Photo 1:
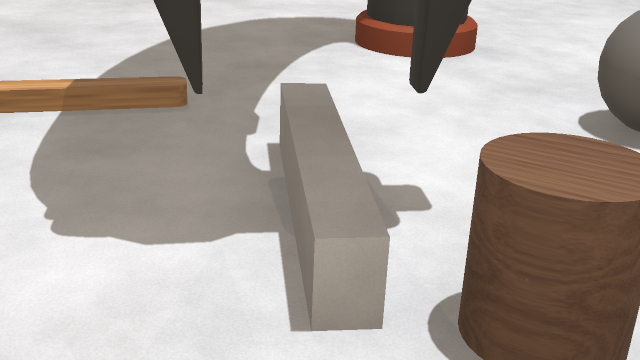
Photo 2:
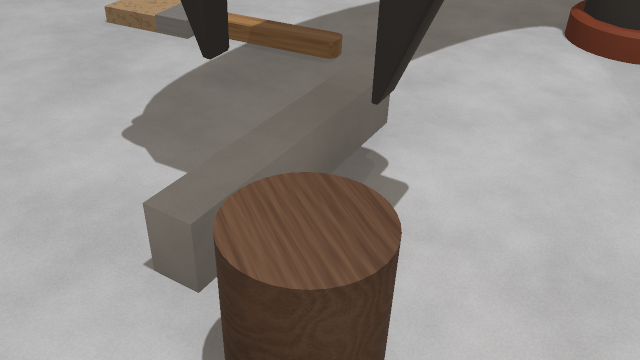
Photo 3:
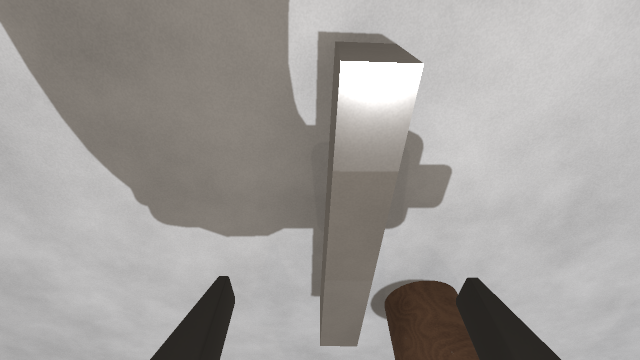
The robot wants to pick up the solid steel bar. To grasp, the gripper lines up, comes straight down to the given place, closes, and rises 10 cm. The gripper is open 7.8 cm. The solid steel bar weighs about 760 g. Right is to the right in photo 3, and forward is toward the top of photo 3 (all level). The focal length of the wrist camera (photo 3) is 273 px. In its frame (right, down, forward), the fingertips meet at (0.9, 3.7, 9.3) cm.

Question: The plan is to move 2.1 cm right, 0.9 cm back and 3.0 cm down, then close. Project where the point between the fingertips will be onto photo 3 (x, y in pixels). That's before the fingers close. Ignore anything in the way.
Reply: (387, 240)

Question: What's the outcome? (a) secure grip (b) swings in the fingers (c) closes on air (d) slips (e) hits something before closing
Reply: a

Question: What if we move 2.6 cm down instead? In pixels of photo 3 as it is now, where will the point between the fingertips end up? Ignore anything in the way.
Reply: (341, 232)

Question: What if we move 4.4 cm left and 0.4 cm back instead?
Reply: (221, 295)

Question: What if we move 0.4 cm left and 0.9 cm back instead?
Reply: (334, 303)

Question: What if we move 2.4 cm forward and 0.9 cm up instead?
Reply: (354, 264)

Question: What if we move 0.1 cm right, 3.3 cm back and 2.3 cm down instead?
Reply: (341, 287)

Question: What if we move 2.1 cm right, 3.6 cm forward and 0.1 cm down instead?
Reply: (433, 204)

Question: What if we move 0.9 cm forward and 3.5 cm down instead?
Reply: (341, 202)
